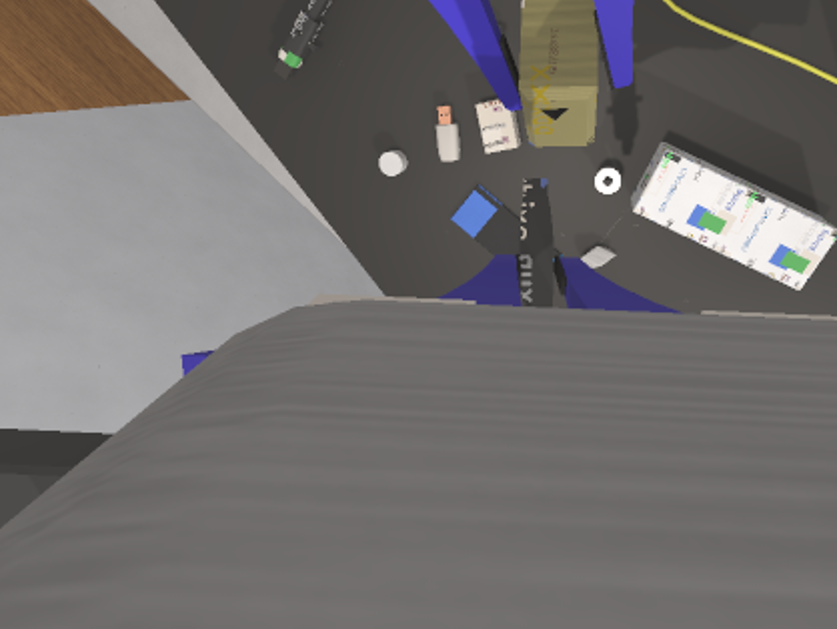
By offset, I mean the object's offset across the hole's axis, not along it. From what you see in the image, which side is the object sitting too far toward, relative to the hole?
The left

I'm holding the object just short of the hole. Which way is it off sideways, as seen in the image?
Left.

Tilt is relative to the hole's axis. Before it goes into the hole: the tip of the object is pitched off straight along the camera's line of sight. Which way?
Toward the lens

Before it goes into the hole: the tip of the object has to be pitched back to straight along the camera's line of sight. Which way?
Away from the lens

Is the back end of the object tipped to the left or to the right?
right

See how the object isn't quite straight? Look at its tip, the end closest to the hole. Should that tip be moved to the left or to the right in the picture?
Right

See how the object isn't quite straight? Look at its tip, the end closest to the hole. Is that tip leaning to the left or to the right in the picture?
Left

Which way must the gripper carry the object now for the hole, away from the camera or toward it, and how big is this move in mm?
Toward the camera, 4 mm.

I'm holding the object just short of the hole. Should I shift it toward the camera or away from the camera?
I should shift it toward the camera.
